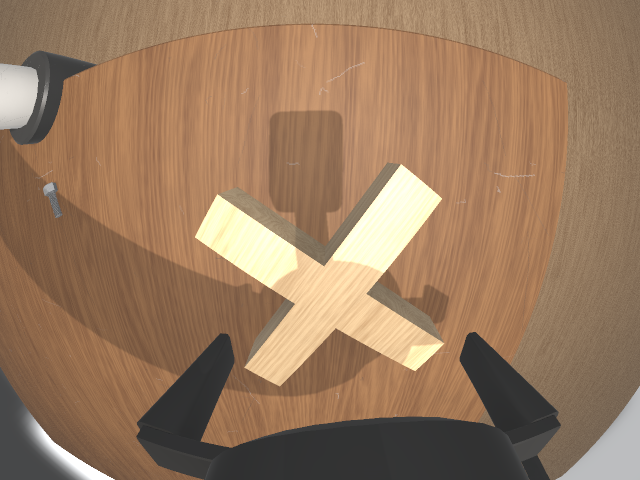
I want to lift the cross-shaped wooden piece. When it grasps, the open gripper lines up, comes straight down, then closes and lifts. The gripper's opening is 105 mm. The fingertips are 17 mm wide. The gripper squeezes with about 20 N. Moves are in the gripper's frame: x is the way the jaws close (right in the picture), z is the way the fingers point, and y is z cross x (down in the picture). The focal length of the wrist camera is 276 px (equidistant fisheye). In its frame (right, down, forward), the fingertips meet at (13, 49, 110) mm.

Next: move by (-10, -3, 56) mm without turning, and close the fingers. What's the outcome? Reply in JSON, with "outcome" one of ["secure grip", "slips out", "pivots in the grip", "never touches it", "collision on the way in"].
{"outcome": "secure grip"}

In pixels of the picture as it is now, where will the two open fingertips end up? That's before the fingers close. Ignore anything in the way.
(244, 286) and (414, 288)

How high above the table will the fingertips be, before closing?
15 mm
